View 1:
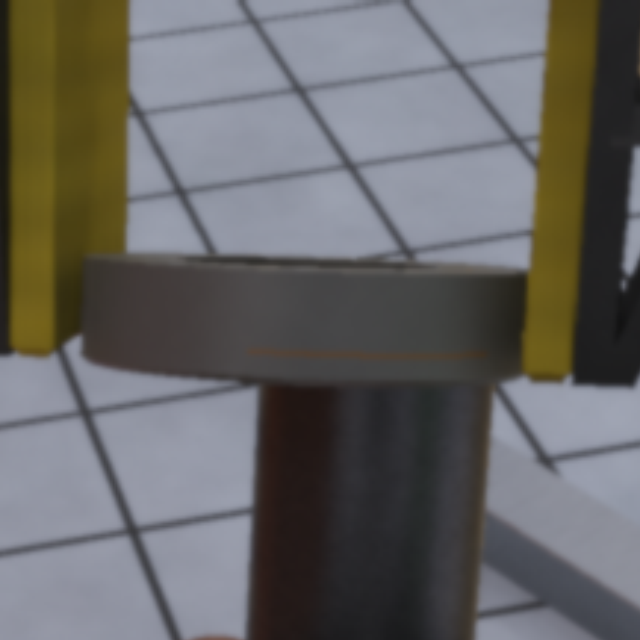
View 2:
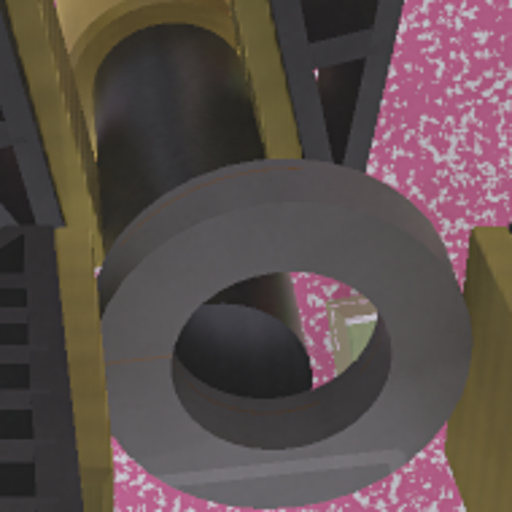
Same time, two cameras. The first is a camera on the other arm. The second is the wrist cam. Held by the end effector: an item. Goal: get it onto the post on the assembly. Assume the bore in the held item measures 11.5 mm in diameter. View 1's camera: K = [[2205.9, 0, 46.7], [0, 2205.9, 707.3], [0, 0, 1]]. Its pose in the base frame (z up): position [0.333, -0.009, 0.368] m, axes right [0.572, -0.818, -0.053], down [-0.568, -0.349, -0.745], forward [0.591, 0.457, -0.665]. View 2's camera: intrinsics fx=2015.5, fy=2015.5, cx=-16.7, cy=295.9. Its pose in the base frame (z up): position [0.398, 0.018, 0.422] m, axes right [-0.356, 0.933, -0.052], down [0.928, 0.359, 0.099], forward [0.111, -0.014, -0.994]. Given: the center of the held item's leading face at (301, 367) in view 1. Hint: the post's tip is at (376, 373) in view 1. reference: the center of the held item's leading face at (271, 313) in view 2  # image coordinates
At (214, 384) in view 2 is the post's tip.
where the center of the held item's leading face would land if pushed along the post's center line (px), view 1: (301, 378)
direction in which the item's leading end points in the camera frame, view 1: [-0.03, 0.97, 0.23]

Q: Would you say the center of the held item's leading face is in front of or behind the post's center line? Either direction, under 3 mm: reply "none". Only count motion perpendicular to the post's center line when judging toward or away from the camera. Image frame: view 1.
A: in front

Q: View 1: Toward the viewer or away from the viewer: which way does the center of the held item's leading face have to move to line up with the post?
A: away
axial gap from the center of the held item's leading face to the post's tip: 0.5 mm
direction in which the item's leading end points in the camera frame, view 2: [0.00, -0.56, 0.83]
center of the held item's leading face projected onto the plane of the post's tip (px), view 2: (270, 308)

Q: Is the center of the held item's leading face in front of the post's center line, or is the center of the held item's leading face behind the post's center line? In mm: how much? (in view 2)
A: 4.5 mm in front
